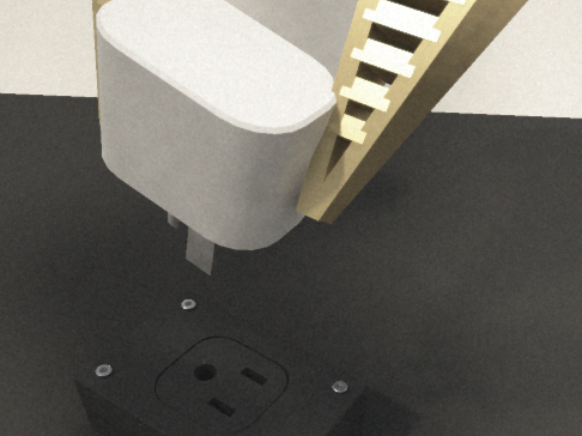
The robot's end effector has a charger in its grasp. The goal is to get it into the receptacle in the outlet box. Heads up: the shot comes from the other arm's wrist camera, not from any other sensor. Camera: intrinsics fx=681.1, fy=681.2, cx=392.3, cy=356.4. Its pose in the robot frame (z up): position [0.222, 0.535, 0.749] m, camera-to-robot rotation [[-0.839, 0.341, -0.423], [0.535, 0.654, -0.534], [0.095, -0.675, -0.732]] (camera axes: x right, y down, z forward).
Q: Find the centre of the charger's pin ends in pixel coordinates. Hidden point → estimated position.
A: (201, 237)
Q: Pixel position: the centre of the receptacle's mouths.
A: (222, 382)
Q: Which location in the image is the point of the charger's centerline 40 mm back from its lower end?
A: (220, 68)
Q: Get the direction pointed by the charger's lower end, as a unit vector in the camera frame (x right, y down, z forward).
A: [-0.30, 0.56, 0.77]
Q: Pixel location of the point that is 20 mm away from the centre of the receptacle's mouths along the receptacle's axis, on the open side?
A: (215, 328)
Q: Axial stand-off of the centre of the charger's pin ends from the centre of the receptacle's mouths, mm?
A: 46.7 mm
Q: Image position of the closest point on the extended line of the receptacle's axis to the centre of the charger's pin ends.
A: (203, 238)
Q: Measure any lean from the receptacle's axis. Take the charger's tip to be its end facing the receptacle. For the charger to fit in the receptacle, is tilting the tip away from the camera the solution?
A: No
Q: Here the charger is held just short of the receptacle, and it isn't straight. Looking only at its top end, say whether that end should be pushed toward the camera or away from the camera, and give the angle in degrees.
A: Away from the camera, 9.5°
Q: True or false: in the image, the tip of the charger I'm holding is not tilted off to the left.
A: False
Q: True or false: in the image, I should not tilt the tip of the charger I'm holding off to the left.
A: True
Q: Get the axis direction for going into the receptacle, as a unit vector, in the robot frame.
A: [0.00, 0.00, -1.00]
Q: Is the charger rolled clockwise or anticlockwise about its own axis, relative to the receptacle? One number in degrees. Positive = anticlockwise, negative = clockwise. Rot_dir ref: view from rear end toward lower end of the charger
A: +1.7
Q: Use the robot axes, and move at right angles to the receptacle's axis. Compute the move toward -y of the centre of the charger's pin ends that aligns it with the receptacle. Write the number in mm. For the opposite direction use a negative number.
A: -0.5
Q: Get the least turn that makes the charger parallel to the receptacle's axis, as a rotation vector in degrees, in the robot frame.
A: [12, 6, 0]
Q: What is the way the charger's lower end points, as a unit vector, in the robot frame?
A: [0.11, -0.20, -0.97]
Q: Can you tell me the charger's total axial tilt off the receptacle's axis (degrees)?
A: 13.5°
